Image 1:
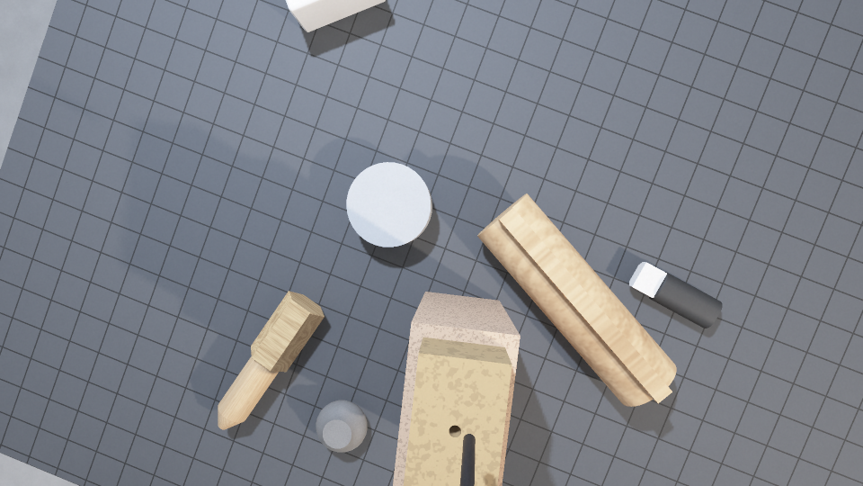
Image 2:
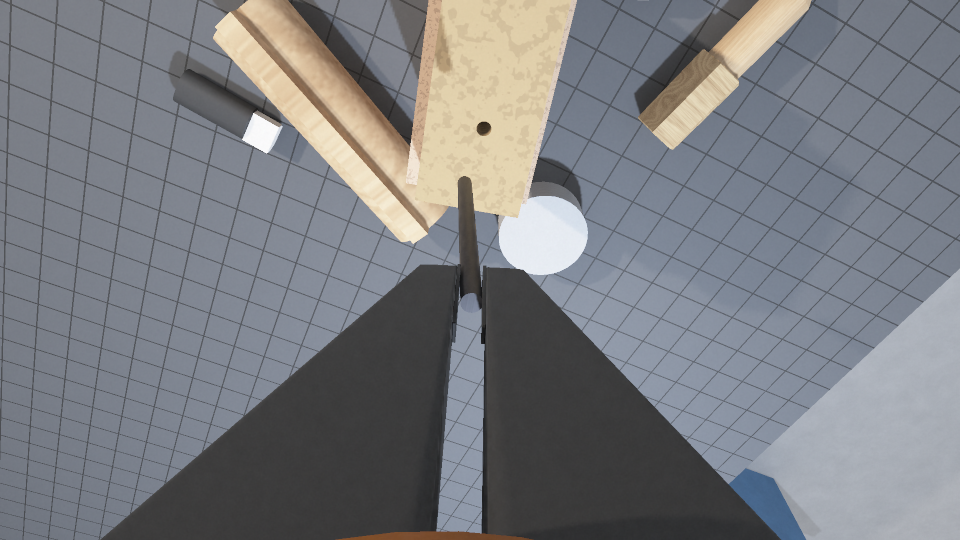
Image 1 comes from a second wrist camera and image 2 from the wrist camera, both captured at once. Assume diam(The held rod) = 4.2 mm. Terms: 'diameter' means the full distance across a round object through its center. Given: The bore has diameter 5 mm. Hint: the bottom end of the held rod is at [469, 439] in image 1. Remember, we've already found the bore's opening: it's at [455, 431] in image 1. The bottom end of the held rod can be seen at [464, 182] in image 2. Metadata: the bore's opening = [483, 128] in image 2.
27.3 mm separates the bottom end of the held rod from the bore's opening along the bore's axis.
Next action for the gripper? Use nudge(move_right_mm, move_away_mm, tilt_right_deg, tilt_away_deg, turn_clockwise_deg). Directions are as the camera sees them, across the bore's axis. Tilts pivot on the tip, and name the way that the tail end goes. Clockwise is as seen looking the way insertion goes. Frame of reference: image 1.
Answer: nudge(-5.2, 8.5, 3, -4, 0)
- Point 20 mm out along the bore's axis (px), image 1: [455, 454]
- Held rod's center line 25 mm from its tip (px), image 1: [467, 480]
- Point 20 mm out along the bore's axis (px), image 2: [483, 148]
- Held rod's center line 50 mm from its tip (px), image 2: [469, 255]
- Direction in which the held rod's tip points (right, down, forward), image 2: [-0.04, -0.46, 0.89]
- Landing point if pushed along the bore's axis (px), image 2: [467, 152]
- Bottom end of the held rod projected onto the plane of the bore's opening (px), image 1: [467, 410]

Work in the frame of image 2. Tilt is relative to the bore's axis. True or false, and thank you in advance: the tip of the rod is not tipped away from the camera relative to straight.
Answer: False

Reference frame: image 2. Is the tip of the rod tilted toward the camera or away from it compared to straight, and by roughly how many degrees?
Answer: Away from the camera, 4°
